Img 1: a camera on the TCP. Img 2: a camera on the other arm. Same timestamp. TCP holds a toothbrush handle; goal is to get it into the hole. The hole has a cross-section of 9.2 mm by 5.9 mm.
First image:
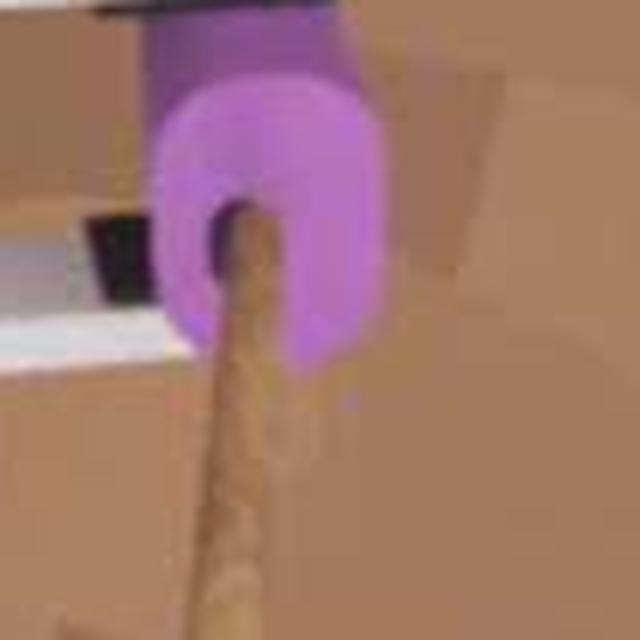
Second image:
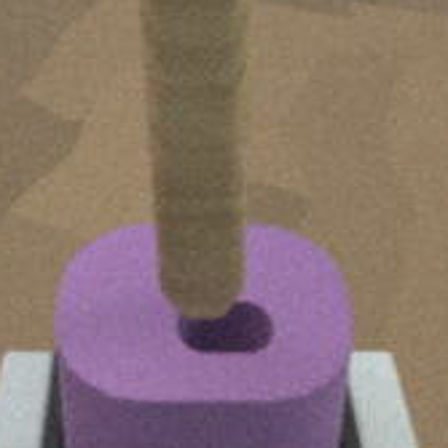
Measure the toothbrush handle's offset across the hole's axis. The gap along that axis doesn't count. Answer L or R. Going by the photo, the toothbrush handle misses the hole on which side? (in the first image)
R
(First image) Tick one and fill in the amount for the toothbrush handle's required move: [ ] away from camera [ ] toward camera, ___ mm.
Away from camera, 1.9 mm
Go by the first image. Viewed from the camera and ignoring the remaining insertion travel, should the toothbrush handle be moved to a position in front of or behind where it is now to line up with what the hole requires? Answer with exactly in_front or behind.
behind
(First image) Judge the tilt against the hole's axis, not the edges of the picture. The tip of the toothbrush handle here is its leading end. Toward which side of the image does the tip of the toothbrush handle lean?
Right
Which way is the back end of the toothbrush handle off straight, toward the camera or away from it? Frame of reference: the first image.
Toward the camera, by 3°.
